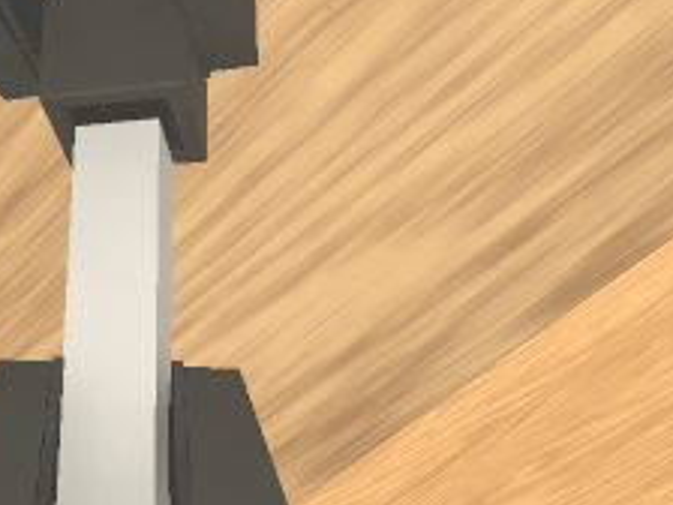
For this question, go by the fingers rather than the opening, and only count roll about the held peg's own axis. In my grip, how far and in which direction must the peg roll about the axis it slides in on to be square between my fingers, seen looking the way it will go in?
12° clockwise

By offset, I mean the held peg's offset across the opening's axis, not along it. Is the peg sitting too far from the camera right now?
Yes

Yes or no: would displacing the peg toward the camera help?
Yes

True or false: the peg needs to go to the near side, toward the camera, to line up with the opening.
True
